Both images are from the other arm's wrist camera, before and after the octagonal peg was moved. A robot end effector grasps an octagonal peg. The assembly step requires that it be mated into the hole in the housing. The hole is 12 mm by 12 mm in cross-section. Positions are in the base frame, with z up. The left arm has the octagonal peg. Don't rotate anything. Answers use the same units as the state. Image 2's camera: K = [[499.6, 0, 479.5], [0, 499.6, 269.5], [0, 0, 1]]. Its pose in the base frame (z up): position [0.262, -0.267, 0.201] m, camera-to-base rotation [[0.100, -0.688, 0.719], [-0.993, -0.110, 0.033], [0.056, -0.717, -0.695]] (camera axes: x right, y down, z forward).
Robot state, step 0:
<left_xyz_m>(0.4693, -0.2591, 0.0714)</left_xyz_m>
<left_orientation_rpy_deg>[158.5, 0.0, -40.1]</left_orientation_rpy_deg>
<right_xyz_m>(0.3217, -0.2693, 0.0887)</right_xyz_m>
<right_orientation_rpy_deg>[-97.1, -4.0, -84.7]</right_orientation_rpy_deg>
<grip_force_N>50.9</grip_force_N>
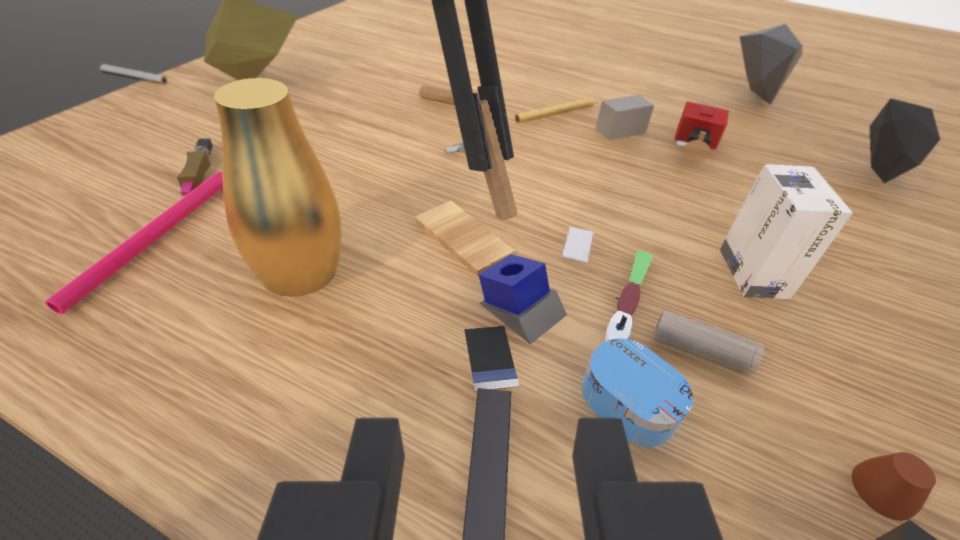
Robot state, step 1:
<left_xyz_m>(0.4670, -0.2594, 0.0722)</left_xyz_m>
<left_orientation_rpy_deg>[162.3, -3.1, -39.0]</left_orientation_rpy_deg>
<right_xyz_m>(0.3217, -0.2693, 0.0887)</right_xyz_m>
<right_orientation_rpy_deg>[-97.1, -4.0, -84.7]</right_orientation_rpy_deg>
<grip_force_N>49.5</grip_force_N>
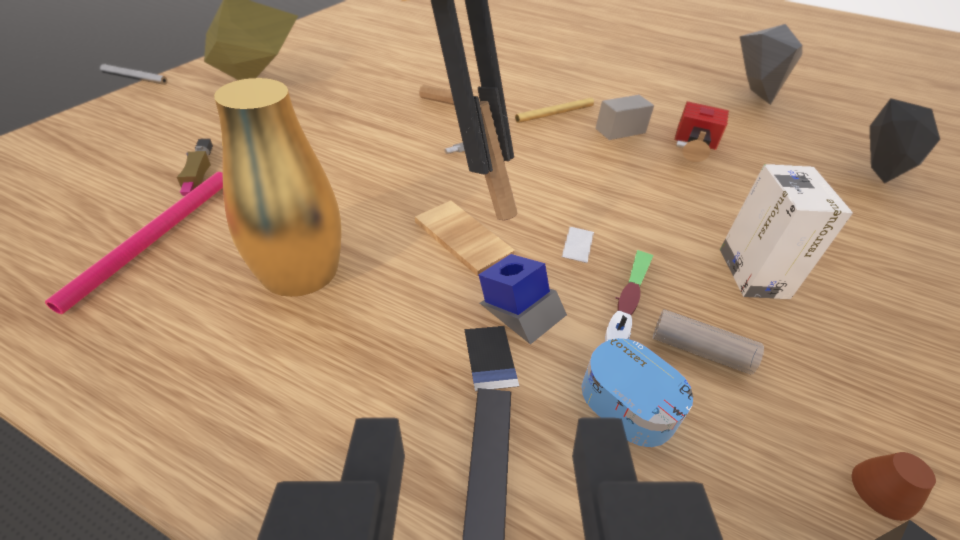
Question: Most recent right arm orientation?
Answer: [-97.1, -4.0, -84.7]

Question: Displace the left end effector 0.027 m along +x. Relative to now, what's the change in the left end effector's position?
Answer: (0.0270, 0.0000, 0.0000)
